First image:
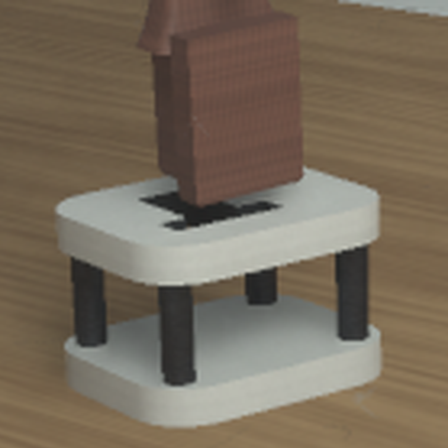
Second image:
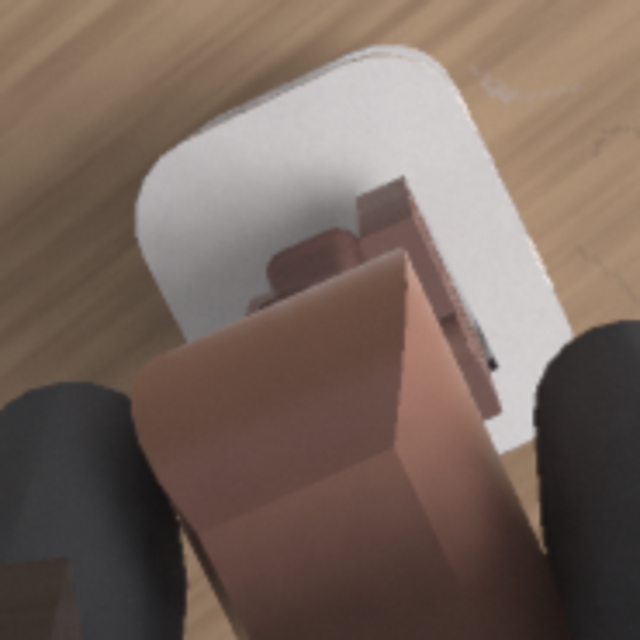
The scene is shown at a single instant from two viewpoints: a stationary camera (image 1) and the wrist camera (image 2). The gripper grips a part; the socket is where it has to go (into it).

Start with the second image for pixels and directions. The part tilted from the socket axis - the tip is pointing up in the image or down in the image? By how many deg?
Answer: 1° up
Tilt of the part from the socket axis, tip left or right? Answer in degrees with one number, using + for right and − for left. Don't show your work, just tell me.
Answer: -2
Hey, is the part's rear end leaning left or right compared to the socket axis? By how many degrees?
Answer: 2° right
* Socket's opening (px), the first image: [195, 206]
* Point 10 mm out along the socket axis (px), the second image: [372, 349]
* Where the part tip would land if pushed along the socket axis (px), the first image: [217, 201]
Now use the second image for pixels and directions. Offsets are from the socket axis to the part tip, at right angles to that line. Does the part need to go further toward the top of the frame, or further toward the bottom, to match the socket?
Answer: Further toward the bottom
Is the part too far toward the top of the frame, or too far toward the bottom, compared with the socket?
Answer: Too far toward the top
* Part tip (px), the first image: [216, 180]
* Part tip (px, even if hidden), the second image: [355, 298]
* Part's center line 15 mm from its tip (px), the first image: [211, 80]
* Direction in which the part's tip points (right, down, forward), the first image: [0.06, 0.88, 0.47]
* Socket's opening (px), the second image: [374, 326]
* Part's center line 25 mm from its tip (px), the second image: [356, 363]
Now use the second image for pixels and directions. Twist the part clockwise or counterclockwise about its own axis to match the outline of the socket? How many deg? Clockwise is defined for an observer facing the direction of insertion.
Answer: 2° counterclockwise
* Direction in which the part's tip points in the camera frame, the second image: [-0.05, -0.12, 0.99]
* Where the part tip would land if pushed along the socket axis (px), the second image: [357, 291]
